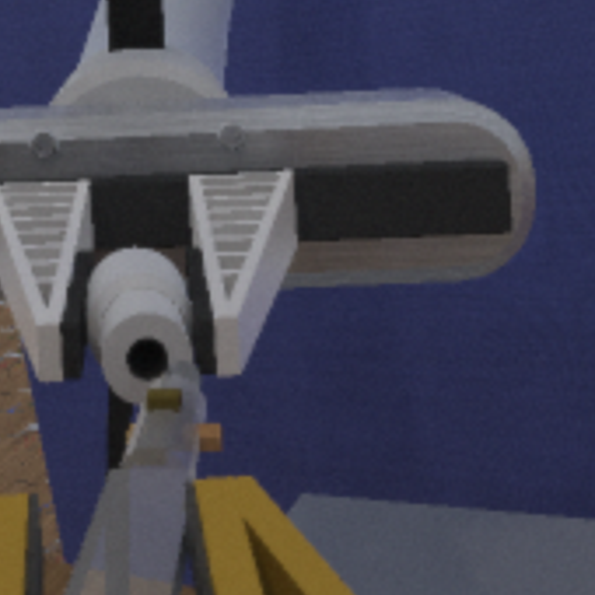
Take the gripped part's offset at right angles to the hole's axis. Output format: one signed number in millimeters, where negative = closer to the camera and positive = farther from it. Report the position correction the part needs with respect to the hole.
-3

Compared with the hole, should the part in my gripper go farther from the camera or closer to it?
It should go closer to the camera.

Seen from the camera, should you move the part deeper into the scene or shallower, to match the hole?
Shallower

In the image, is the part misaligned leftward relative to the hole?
No

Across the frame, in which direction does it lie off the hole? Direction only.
right

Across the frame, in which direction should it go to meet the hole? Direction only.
left

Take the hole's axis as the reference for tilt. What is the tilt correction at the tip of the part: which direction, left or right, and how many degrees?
Left, 11°

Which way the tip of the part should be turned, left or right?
It should be turned to the left.
